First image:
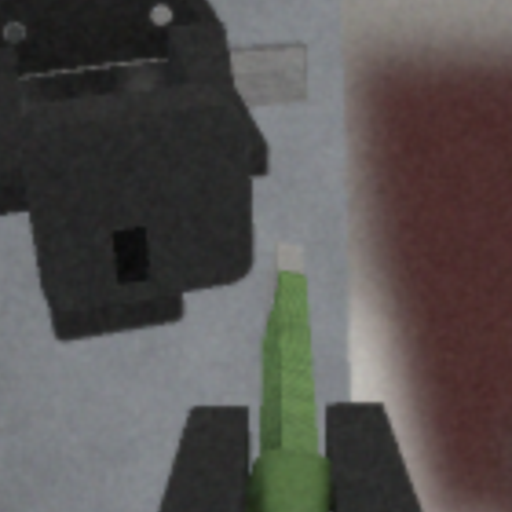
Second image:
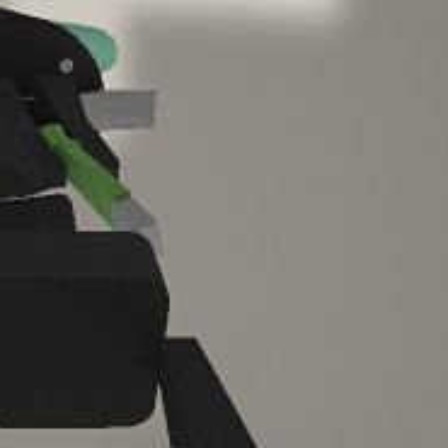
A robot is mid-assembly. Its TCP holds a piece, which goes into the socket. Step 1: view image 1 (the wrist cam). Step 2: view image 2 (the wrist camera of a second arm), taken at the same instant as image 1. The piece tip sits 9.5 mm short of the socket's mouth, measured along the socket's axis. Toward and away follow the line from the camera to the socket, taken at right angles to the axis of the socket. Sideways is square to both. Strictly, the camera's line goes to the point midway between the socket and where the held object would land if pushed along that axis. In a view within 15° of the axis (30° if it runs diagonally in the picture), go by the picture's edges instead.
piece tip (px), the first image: (282, 266)
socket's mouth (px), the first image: (131, 256)
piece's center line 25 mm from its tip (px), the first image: (284, 359)
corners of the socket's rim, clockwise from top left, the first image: (111, 232), (144, 226), (150, 279), (118, 284)
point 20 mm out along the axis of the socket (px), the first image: (153, 317)
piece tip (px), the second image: (151, 242)
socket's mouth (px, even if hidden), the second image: (38, 272)
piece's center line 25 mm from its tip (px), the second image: (102, 192)
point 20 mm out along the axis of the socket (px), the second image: (40, 223)
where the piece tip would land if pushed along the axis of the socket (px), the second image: (159, 266)
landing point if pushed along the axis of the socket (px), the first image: (264, 241)
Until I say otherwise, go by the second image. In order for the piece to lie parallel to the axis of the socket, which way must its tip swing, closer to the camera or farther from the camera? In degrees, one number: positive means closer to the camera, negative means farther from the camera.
3.9
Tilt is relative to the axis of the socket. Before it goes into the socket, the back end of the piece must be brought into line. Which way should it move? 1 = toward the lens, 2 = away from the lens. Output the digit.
2
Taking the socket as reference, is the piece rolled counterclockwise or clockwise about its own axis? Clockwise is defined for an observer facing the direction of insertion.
clockwise
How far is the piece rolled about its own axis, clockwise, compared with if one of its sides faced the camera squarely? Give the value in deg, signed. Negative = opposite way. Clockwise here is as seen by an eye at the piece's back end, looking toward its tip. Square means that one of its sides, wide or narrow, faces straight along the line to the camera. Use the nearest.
-28.7
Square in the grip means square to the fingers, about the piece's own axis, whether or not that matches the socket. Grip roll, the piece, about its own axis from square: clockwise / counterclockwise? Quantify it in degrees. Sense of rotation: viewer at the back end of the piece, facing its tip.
14.5 degrees clockwise
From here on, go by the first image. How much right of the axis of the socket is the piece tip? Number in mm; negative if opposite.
19.3
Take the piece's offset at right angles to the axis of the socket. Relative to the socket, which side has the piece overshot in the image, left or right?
Right
